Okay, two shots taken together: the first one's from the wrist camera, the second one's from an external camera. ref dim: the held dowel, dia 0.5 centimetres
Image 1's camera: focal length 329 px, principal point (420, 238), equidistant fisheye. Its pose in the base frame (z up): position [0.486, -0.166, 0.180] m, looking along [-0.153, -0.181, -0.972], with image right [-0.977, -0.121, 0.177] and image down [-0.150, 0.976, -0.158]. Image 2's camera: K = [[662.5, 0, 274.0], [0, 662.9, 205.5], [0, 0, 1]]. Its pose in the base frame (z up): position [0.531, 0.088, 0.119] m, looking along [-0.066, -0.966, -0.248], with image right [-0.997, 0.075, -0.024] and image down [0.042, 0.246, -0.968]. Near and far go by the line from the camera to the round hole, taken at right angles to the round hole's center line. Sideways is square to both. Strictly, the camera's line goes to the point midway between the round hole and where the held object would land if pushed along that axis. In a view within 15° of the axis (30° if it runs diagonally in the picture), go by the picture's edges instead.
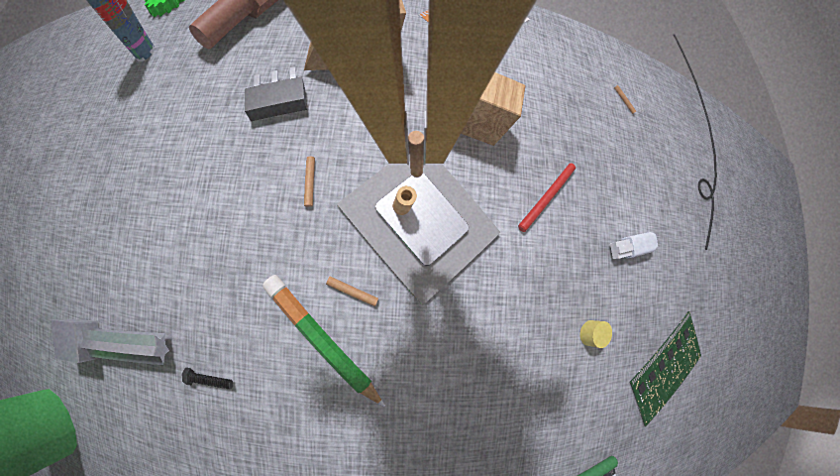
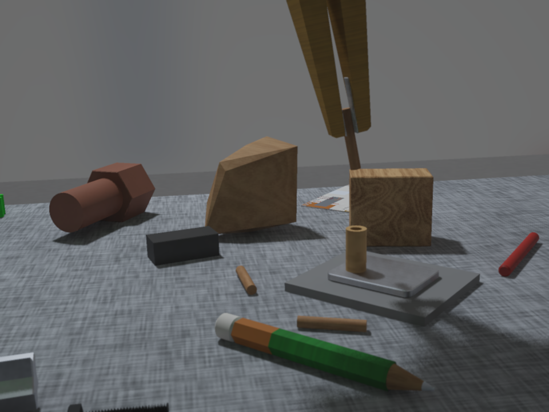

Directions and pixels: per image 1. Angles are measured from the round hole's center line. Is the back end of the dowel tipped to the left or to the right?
left
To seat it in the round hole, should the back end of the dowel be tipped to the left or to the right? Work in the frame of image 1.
right
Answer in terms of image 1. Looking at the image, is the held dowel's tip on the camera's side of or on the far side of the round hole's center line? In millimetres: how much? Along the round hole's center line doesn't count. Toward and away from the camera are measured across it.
far side, 1.2 mm
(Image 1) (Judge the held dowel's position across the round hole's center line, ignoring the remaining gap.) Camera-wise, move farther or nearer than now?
Nearer
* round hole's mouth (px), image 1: (406, 195)
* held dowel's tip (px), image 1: (416, 172)
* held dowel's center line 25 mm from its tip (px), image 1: (416, 142)
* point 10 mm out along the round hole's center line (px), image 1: (409, 189)
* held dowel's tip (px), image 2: (355, 168)
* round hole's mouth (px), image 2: (356, 228)
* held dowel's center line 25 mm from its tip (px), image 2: (346, 116)
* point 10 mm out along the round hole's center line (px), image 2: (356, 208)
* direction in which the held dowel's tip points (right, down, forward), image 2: [0.21, 0.95, 0.24]
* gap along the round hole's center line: 28.8 mm
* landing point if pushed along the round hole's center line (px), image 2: (355, 227)
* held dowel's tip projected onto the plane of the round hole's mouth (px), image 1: (406, 192)
